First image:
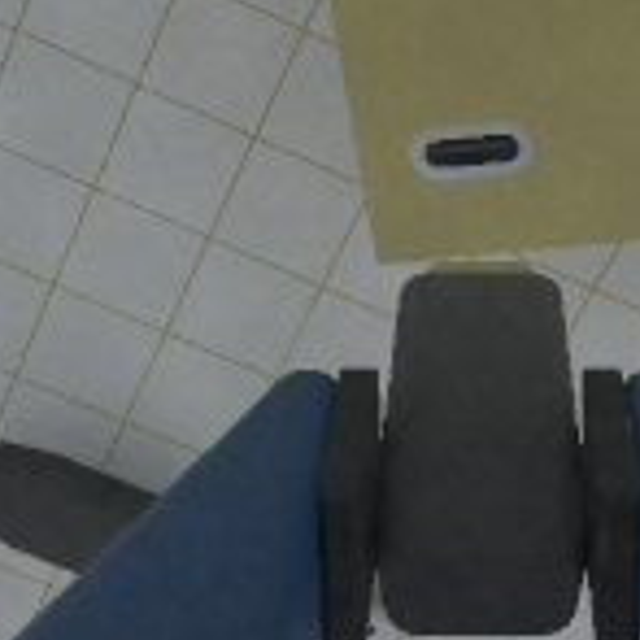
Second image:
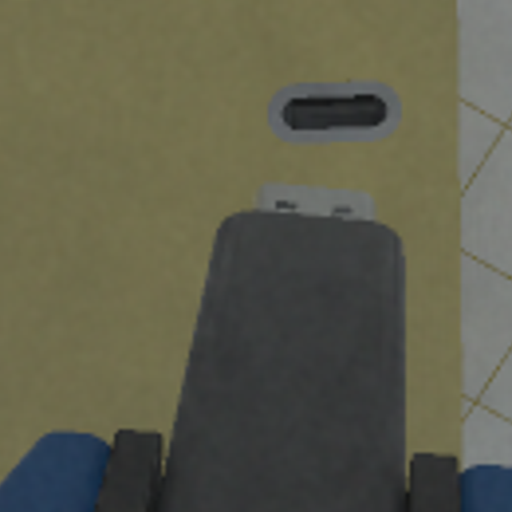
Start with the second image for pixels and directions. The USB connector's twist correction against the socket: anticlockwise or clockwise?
The twist correction is anticlockwise.
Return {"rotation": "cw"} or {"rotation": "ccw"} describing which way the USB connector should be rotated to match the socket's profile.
{"rotation": "ccw"}
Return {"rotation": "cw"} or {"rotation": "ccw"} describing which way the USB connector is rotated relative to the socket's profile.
{"rotation": "cw"}
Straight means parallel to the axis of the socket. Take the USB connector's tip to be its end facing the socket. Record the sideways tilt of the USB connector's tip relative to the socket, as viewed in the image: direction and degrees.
Right, 5°
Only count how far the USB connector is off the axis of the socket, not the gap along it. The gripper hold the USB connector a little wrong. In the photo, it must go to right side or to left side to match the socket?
Right side
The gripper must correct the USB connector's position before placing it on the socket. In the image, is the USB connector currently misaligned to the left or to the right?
To the left
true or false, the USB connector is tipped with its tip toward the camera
true
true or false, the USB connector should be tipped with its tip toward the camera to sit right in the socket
false
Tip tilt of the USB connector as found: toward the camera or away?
As found, the tip is tilted 8° toward the camera.
